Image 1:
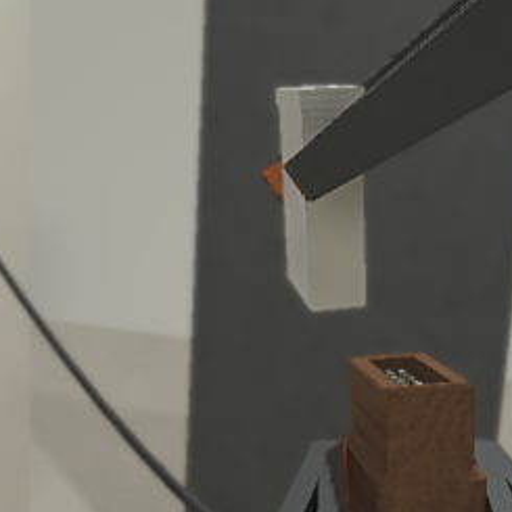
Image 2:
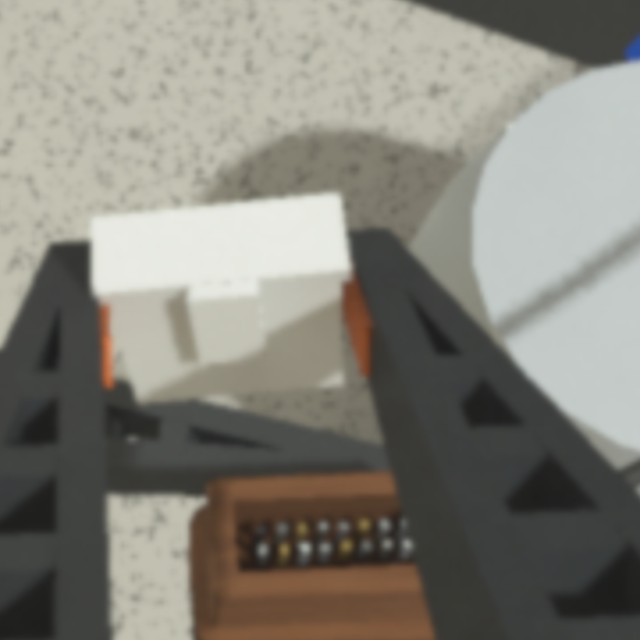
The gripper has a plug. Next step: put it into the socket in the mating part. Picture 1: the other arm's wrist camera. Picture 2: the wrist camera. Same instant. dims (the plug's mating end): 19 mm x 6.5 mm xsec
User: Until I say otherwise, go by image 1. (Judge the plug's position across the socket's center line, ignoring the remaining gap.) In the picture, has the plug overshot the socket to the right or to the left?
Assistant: It has overshot to the left.
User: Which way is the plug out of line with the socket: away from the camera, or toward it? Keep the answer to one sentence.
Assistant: It is out of line toward the camera.
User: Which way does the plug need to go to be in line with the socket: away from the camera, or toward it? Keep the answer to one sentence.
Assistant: It needs to go away from the camera.
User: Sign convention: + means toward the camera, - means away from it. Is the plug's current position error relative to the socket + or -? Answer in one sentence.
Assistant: The error is +.
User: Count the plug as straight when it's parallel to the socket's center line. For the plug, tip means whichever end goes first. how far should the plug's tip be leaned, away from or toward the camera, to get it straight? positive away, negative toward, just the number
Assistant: -6°
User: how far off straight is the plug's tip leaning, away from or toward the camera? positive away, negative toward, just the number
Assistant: +6°
